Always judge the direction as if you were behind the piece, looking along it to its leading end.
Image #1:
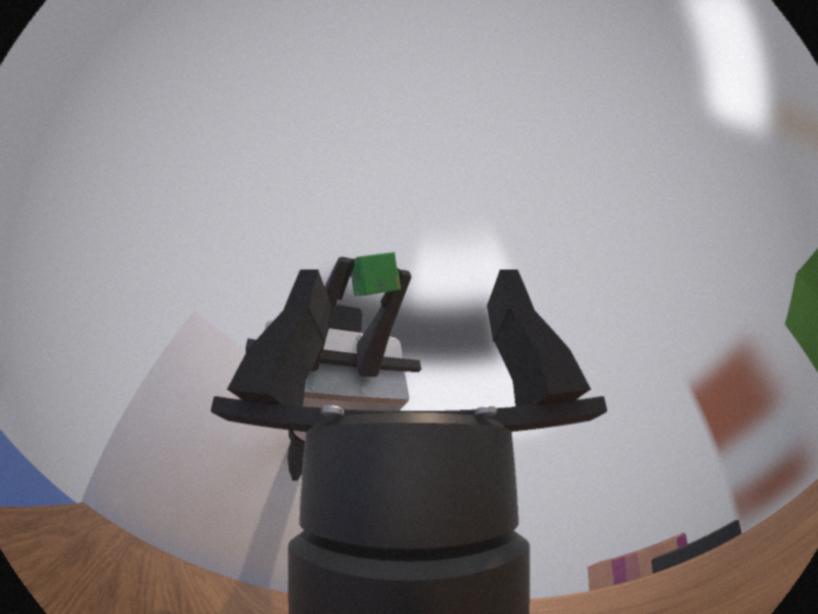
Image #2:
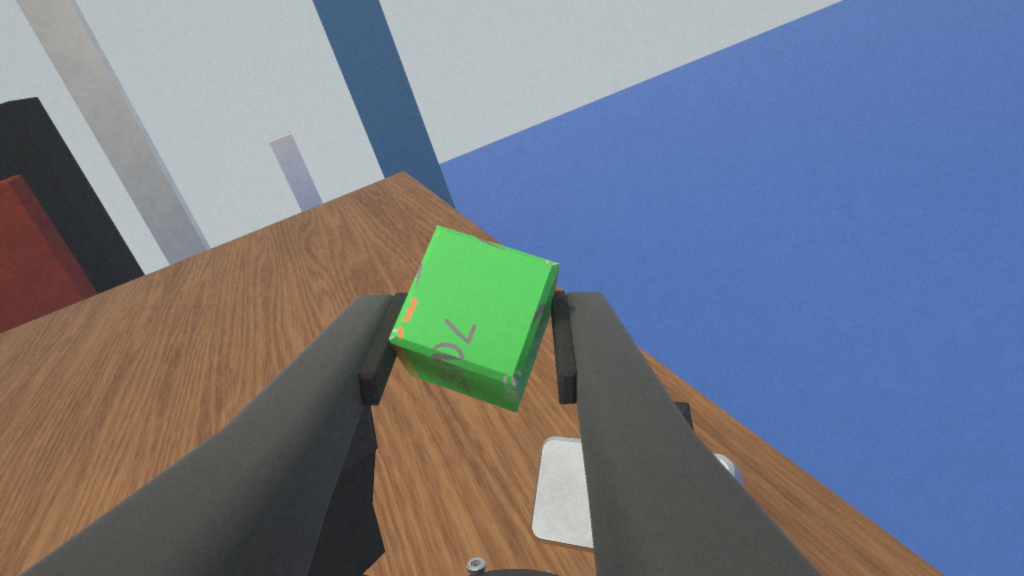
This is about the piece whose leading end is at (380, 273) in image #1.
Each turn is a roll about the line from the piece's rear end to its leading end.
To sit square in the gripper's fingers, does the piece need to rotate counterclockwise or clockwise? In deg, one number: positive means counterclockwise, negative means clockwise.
20

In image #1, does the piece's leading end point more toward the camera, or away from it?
toward
